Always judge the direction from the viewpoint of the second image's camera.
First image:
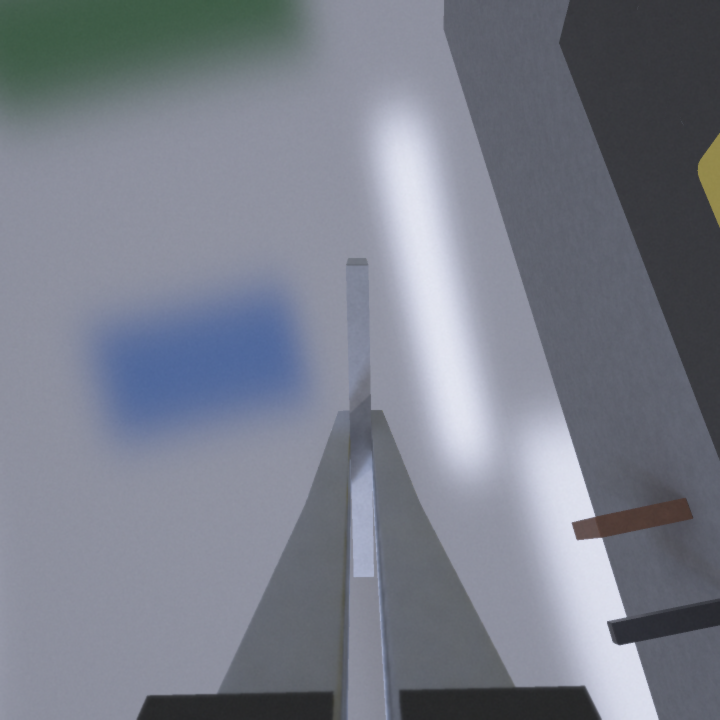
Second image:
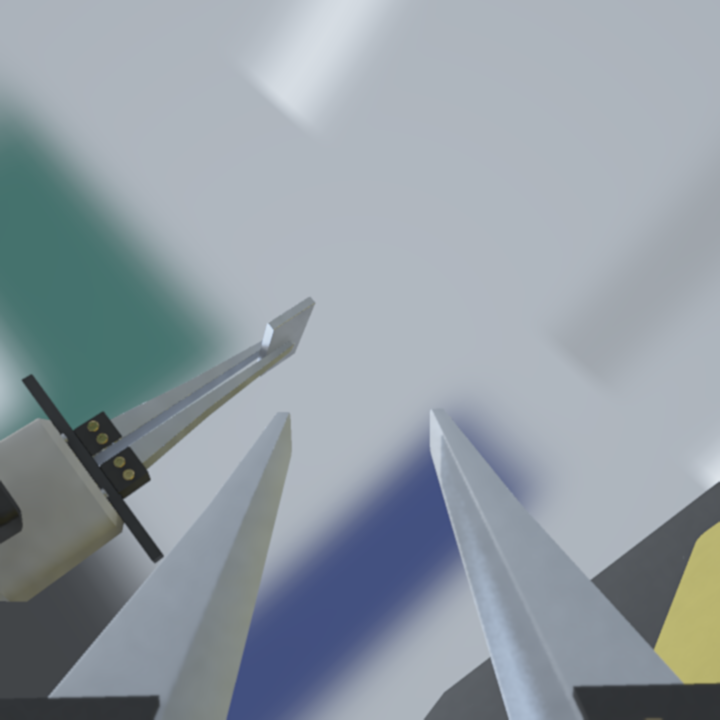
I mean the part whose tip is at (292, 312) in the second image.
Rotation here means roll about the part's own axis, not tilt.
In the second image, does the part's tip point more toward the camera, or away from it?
Toward
